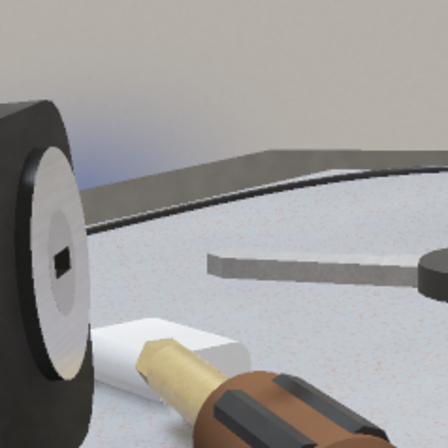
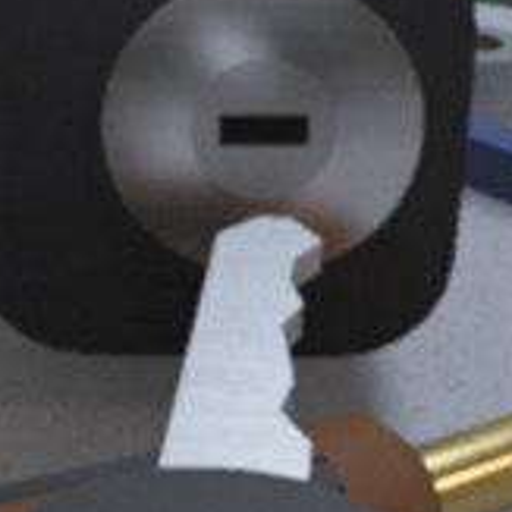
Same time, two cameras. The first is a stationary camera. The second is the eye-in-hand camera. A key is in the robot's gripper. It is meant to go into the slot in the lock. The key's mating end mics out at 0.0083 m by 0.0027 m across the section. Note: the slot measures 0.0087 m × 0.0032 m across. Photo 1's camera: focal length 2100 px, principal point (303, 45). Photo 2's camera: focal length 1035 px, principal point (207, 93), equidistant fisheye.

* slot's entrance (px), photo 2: (263, 130)

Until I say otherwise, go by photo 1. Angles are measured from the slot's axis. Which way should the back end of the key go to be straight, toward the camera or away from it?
Away from the camera, by 6°.

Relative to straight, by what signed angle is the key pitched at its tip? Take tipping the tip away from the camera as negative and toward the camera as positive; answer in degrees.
-6°

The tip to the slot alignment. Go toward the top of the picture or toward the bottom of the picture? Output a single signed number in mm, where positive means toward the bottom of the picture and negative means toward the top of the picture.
-1.4

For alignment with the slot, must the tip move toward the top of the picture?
yes
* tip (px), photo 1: (209, 261)
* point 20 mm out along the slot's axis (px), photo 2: (274, 216)
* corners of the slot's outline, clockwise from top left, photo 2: (218, 114), (309, 115), (308, 146), (218, 145)
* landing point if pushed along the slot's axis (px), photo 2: (263, 144)
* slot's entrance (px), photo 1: (62, 262)

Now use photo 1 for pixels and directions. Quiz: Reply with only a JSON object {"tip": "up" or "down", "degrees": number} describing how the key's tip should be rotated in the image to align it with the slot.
{"tip": "down", "degrees": 7}

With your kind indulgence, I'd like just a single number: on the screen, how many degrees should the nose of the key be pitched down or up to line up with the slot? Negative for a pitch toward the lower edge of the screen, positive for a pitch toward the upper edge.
-7°
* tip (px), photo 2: (274, 232)
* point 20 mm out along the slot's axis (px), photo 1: (209, 250)
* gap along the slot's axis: 19.9 mm
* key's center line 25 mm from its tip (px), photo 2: (239, 449)
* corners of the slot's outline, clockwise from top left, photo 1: (53, 256), (68, 245), (70, 268), (55, 280)
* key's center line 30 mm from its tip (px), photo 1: (432, 271)
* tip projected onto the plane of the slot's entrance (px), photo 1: (63, 273)
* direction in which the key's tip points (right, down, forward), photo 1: [-0.97, -0.02, 0.24]
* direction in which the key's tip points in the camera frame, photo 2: [0.14, -0.39, 0.91]
